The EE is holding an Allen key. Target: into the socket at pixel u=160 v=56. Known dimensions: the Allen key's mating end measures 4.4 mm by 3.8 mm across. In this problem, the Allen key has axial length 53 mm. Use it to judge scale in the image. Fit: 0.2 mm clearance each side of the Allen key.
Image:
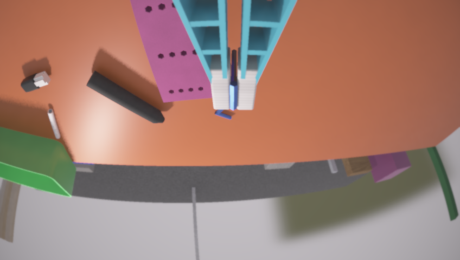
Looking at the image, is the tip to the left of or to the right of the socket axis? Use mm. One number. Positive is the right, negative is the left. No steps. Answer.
54
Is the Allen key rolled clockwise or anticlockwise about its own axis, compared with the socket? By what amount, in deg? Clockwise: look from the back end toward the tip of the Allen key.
Unclear from this view: probably between 29.0° clockwise and 20.0° anticlockwise. I'd look again from closer, or from another side.
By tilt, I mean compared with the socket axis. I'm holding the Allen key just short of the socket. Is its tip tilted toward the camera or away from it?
Toward the camera.
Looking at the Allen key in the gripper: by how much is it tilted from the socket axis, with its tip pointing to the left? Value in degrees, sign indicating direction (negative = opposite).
-6.5
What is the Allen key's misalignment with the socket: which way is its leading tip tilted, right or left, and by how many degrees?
Right, 6.5 degrees
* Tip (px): [234, 51]
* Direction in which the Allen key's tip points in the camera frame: [0.02, -0.86, 0.50]
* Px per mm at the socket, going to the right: 1.3
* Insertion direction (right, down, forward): [-0.10, -0.84, 0.54]
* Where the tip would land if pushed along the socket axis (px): [234, 51]
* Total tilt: 7.3°
